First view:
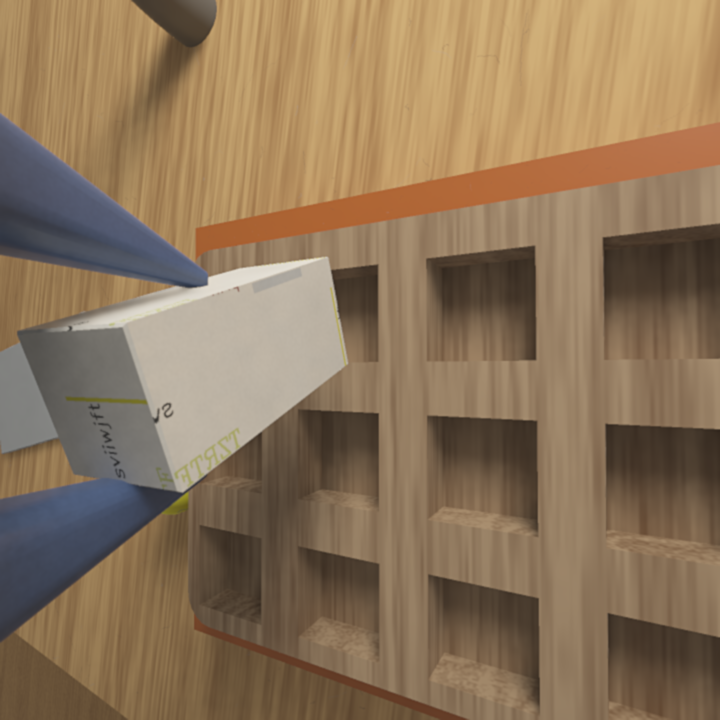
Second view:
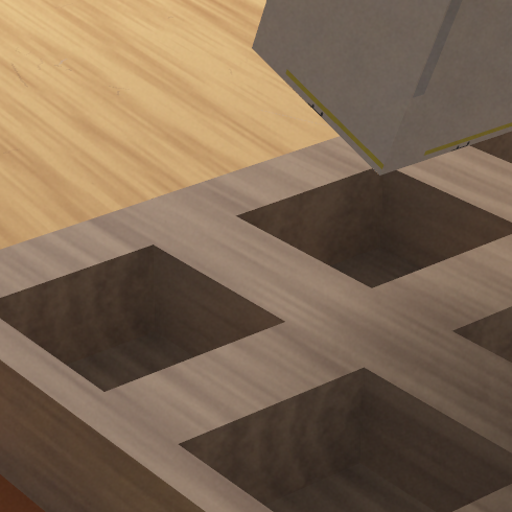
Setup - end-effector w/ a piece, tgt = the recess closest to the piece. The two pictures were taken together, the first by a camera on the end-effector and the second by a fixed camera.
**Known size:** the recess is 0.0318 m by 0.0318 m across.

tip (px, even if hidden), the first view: (294, 314)
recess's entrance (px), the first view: (336, 315)
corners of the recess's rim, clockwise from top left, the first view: (298, 273), (378, 264), (378, 362), (298, 362)
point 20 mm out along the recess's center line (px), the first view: (302, 309)
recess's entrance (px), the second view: (378, 222)
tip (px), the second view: (390, 88)
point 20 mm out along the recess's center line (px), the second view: (383, 104)
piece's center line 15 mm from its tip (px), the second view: (422, 8)
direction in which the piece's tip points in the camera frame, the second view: [-0.15, 0.69, 0.71]
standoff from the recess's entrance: 23 mm
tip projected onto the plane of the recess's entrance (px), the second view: (384, 227)
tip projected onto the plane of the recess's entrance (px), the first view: (334, 321)

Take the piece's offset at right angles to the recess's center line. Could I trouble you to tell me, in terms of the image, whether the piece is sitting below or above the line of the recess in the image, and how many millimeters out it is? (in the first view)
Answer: Below, 2 mm

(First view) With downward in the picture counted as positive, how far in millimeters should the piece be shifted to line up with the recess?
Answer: -2 mm

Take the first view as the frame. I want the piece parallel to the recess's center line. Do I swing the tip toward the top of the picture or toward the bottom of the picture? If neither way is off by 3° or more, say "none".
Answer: down

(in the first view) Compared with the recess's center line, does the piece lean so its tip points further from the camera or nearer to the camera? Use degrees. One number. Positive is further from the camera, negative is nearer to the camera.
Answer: 5
